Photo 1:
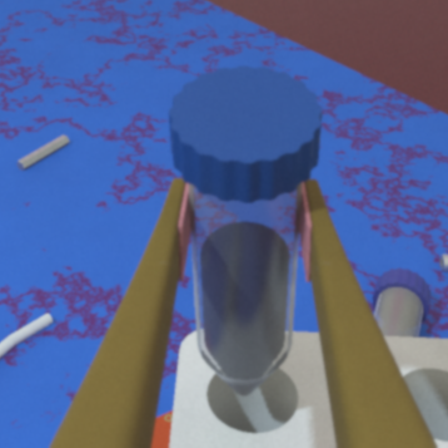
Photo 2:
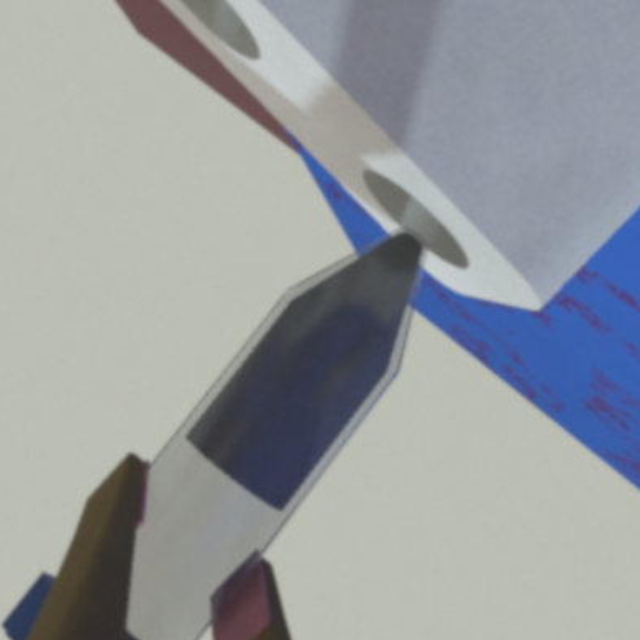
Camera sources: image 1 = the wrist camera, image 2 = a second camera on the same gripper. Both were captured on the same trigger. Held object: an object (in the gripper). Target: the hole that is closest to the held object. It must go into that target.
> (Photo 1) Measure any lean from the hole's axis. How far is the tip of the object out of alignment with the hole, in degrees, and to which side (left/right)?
2 degrees, right

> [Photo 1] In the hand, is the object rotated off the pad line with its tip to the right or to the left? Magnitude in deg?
0°

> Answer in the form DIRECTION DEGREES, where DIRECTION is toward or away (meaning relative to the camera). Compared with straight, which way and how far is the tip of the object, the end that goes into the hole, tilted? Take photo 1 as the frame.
away 12

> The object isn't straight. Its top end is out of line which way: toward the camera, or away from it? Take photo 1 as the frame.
toward

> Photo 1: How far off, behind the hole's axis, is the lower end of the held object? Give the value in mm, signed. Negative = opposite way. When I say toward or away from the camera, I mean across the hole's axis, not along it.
0.8
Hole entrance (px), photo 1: [252, 394]
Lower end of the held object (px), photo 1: [244, 385]
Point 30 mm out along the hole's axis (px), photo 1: [260, 302]
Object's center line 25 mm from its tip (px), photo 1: [244, 325]
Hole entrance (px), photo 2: [414, 219]
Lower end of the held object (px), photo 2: [413, 237]
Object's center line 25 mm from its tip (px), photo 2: [325, 353]
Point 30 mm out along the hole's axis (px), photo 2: [289, 350]
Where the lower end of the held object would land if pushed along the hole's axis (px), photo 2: [422, 229]
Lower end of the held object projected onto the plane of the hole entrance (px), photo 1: [243, 391]

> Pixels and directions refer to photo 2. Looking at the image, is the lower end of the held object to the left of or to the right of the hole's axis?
Right

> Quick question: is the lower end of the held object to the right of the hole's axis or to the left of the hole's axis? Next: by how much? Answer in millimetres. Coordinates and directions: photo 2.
Right, 2.0 mm
